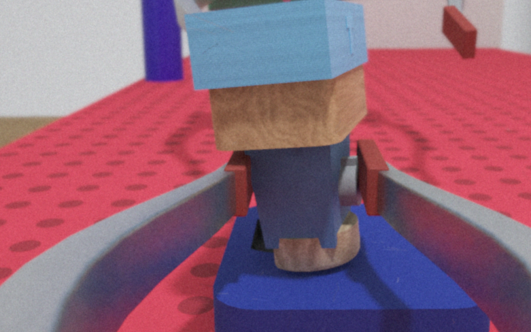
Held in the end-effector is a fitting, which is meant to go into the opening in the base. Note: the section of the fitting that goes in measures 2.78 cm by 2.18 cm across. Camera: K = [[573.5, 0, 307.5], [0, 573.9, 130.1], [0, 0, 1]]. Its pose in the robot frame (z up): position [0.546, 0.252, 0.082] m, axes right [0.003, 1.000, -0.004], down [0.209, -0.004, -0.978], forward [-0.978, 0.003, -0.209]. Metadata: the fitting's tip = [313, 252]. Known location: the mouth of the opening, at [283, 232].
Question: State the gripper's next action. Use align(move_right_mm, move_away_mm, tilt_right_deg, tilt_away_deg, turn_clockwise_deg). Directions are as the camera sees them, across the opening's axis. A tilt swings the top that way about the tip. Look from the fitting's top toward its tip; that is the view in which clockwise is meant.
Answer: align(-8.9, 18.2, 6, -3, -14)

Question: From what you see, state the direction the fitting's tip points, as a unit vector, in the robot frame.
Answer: [0.05, 0.10, -0.99]

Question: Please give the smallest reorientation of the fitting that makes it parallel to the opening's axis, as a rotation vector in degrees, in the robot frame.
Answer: [-6, 3, 0]

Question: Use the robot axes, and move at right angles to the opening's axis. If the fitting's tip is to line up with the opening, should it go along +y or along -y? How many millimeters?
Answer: 9 mm -y

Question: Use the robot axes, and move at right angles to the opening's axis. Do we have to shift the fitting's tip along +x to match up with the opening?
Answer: No

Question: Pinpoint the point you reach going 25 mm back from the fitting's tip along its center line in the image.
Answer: [304, 169]

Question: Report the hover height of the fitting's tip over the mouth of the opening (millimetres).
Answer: 1

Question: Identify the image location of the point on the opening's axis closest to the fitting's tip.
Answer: [283, 229]
